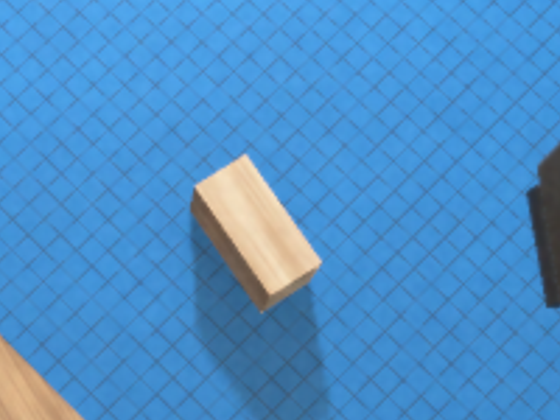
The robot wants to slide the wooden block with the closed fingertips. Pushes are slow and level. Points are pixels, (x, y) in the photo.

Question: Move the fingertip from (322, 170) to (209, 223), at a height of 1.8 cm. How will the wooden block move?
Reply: It slides, and turns counterclockwise by about 55° (seen from above).
